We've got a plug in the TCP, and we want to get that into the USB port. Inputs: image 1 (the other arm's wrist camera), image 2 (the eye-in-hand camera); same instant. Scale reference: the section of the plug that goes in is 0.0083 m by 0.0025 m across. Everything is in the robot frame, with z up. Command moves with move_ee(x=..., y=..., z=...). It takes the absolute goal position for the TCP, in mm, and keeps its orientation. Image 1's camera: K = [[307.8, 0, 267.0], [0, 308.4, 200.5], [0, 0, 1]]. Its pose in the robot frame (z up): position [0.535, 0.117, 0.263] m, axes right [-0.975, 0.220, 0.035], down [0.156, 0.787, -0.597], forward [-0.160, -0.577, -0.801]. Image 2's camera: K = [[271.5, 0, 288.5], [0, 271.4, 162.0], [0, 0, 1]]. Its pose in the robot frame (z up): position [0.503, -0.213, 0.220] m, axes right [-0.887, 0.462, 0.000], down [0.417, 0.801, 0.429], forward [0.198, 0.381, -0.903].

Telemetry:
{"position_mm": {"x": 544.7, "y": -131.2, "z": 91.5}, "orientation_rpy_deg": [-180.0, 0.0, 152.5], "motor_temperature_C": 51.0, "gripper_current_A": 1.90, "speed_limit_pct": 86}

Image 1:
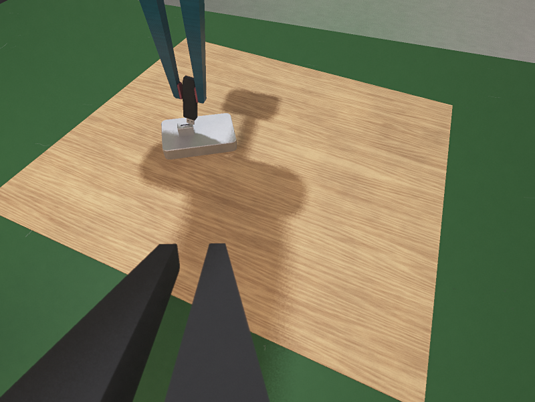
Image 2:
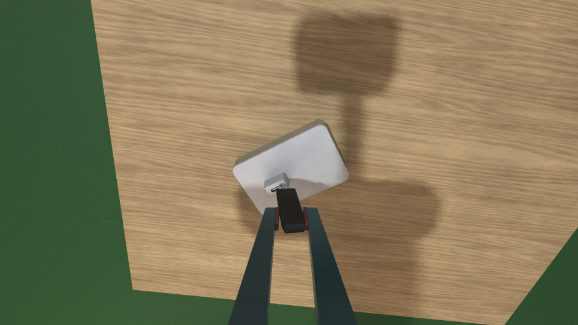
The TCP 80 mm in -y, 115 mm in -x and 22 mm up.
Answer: move_ee(x=429.7, y=-211.2, z=113.5)
